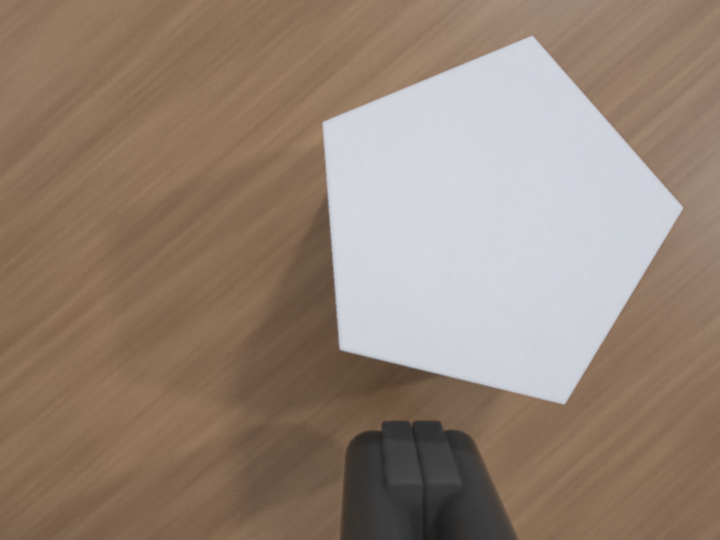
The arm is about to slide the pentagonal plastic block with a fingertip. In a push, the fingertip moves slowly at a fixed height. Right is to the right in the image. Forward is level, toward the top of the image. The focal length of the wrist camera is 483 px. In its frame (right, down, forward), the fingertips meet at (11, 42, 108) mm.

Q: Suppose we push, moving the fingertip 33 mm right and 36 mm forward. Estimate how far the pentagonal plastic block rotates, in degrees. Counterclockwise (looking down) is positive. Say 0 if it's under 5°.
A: 39
